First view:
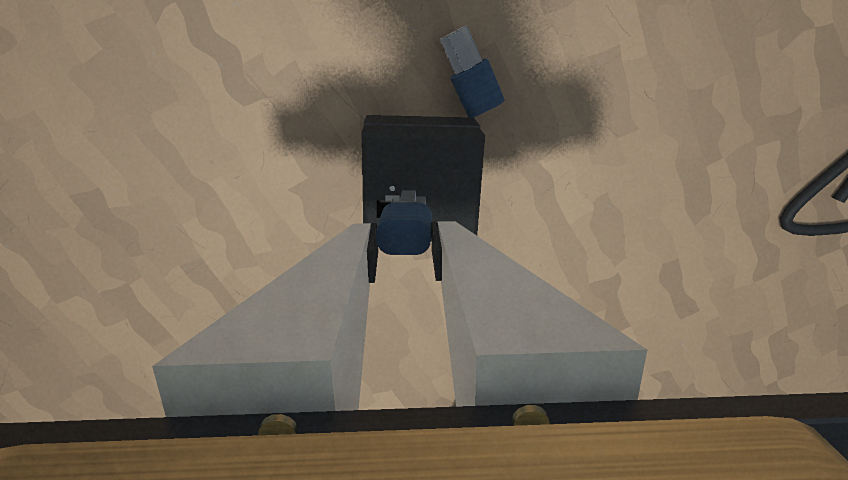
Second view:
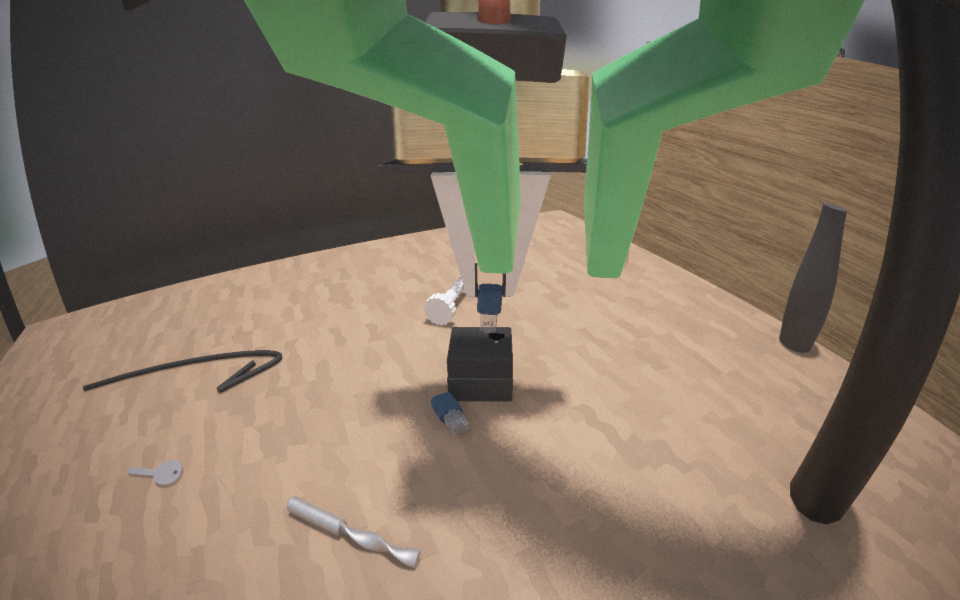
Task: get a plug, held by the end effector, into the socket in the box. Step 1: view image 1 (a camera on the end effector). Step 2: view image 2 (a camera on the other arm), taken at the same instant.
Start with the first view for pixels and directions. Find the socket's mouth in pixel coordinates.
(392, 209)
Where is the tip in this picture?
(409, 205)
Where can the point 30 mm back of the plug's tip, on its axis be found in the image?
(404, 234)
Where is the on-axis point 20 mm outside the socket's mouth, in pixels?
(391, 228)
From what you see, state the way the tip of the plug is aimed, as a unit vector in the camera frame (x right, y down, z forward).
[0.03, -0.36, 0.93]
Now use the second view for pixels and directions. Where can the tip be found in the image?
(487, 328)
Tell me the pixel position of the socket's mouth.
(496, 335)
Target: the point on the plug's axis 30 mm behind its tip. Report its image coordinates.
(490, 291)
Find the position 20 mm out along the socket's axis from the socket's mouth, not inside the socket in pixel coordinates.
(496, 311)
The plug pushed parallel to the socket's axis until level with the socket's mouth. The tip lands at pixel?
(487, 339)
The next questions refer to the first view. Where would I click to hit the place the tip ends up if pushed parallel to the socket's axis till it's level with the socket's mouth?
(409, 197)
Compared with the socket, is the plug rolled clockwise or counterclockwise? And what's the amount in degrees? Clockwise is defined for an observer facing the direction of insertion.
Counterclockwise, 2 degrees
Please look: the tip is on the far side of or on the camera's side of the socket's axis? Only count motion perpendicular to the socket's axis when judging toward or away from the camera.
Camera's side
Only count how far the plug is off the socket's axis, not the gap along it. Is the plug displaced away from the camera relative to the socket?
No
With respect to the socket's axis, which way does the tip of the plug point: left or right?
Right
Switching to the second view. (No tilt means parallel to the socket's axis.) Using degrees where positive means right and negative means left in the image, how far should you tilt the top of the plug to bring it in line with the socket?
-4°
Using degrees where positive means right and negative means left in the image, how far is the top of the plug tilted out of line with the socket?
4°
